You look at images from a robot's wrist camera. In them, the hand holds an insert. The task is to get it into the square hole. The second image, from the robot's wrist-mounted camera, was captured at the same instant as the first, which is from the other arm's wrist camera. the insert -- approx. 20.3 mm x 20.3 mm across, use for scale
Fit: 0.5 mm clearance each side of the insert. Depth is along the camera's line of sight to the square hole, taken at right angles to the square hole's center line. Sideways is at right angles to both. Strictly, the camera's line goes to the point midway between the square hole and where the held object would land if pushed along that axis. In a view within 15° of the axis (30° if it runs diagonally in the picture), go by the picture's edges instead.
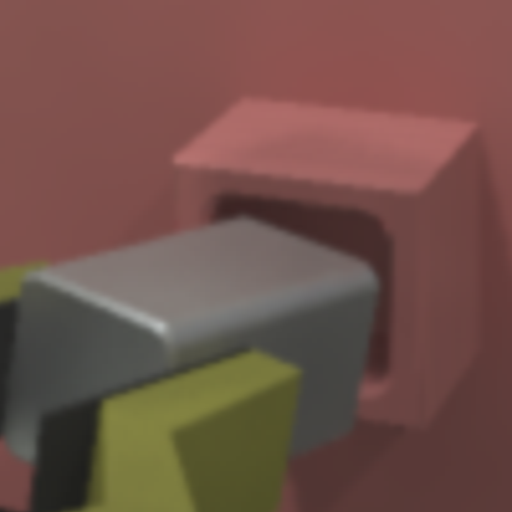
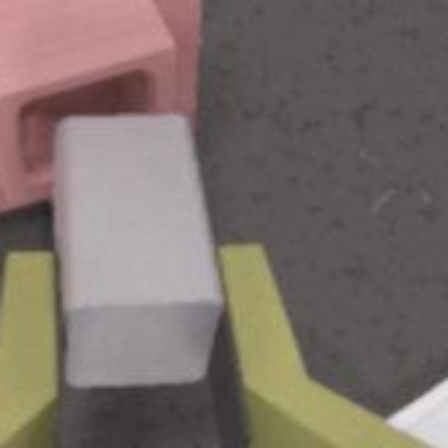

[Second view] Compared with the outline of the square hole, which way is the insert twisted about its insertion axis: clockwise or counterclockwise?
It's twisted clockwise.

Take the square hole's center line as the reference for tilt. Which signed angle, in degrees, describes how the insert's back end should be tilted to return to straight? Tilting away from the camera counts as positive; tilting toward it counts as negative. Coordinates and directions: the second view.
+14°

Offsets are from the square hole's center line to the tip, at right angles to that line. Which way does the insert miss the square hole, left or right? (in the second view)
right

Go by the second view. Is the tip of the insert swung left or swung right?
It's swung right.

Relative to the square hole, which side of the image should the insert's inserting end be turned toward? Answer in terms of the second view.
Left
